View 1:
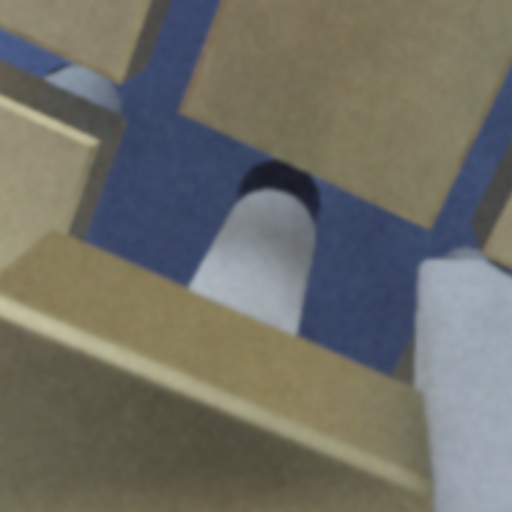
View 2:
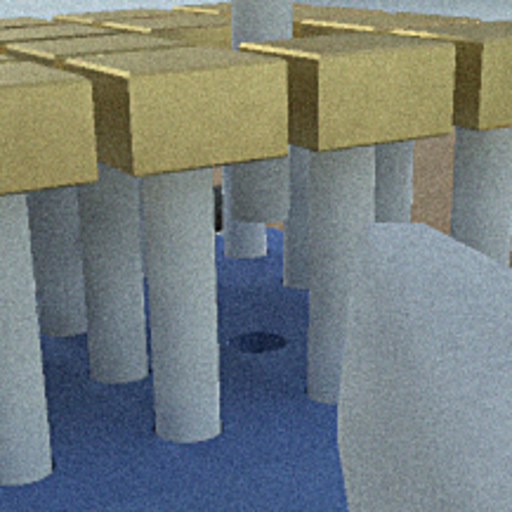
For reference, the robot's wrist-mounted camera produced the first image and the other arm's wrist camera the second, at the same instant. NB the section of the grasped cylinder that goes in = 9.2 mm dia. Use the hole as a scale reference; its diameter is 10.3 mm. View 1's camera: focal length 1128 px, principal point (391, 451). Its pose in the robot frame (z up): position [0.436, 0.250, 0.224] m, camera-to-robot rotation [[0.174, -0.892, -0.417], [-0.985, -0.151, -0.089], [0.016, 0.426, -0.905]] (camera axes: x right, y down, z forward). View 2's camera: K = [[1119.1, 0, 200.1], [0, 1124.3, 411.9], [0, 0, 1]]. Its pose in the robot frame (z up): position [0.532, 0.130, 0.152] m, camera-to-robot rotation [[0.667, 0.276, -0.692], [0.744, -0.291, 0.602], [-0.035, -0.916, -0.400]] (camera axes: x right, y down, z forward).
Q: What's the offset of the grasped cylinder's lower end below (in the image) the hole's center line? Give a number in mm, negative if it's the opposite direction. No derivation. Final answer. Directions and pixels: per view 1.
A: -1.6
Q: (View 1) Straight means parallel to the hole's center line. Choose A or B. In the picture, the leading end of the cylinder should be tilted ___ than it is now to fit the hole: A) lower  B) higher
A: B
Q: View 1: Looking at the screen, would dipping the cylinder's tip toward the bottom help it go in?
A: No
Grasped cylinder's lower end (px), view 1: (270, 235)
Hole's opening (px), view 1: (278, 202)
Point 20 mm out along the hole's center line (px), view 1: (264, 245)
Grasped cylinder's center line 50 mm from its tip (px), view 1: (205, 412)
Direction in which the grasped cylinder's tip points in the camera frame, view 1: [-0.02, -0.40, 0.92]
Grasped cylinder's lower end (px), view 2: (259, 215)
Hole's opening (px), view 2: (256, 342)
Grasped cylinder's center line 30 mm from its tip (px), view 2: (262, 18)
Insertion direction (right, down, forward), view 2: [0.04, 0.92, 0.40]
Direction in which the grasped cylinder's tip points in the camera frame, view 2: [0.01, 0.91, 0.42]
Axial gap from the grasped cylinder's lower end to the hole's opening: 22.2 mm
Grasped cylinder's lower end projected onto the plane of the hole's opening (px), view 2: (261, 345)
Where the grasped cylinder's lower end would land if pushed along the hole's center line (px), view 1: (285, 189)
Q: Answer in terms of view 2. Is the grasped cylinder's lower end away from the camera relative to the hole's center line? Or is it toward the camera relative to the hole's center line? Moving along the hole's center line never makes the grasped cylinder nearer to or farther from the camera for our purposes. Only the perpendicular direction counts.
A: Toward
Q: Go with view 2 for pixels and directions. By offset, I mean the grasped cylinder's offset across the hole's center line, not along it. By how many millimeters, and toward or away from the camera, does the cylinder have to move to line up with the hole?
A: 1.6 mm away from the camera.
